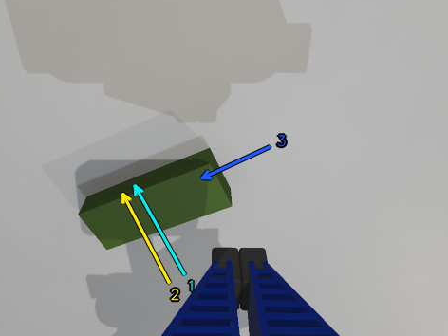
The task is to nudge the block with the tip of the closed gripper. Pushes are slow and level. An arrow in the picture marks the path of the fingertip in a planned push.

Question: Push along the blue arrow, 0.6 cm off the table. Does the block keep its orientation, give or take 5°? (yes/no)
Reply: yes
